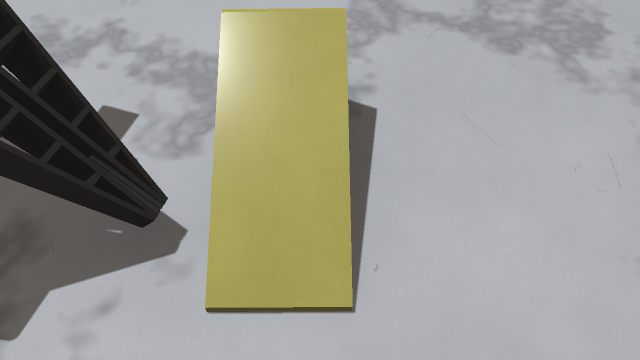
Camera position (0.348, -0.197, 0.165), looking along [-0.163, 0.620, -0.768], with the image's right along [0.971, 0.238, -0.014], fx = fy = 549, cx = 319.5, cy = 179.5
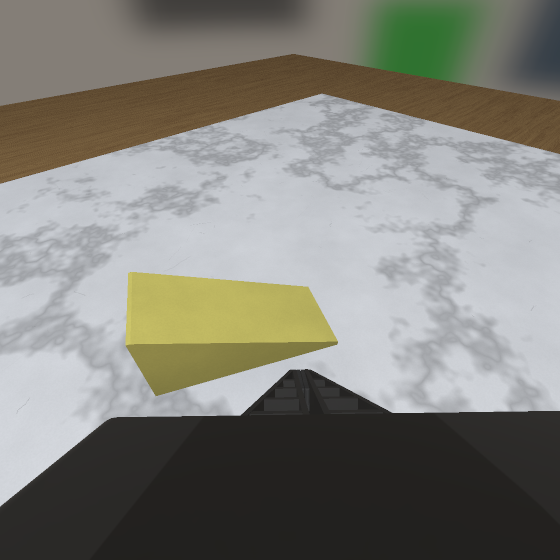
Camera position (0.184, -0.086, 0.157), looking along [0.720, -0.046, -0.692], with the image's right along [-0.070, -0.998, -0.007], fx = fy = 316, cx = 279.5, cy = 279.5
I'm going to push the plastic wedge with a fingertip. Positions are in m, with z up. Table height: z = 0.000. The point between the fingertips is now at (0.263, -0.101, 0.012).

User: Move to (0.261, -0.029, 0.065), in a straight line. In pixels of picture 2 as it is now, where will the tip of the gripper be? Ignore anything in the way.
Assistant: (112, 324)

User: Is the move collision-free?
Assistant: Yes.
